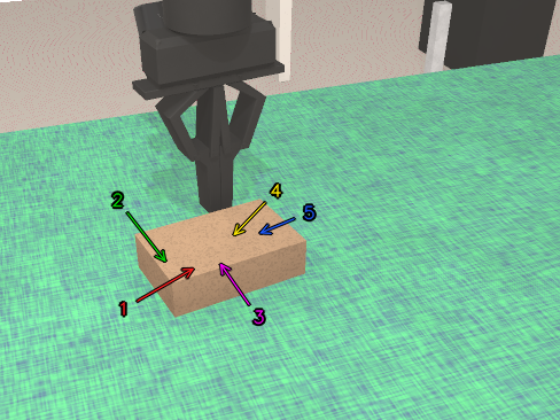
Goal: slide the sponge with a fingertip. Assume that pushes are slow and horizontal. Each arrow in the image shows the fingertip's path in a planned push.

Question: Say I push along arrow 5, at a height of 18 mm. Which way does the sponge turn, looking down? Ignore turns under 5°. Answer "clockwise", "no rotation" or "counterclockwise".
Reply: no rotation
